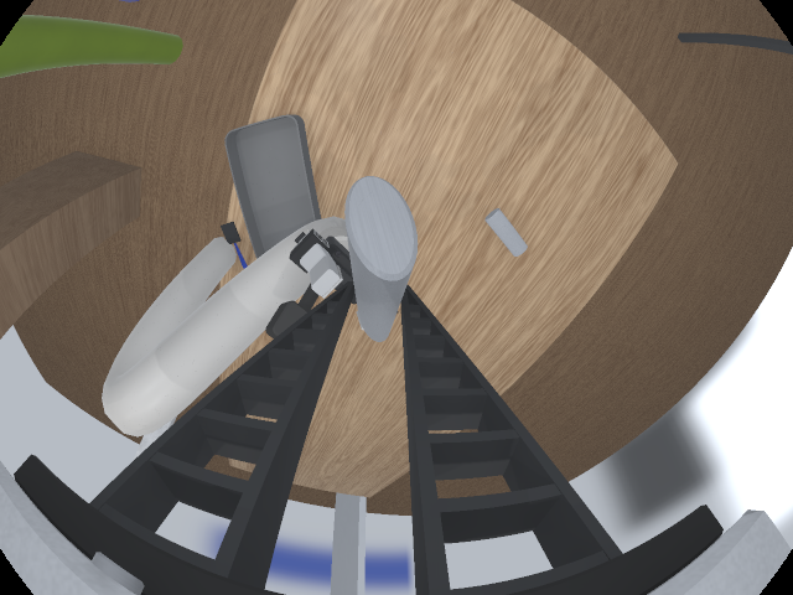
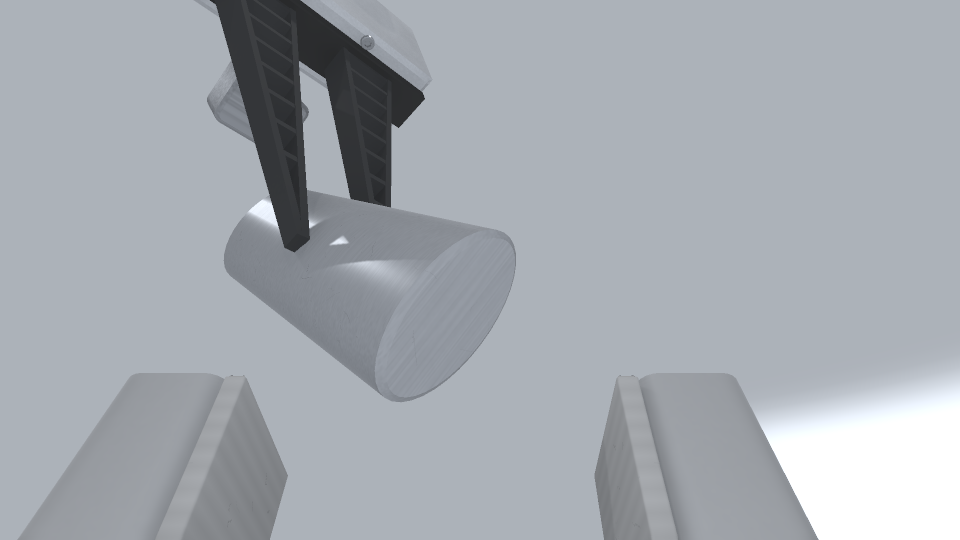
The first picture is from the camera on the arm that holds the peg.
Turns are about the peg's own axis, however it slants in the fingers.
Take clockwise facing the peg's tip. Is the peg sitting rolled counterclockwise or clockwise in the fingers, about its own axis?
Clockwise
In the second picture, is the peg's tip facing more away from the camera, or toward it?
Toward
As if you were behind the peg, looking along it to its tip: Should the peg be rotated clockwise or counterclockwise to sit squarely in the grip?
Clockwise
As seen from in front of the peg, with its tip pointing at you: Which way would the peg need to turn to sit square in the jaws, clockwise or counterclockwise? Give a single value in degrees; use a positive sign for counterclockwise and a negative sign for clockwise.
17
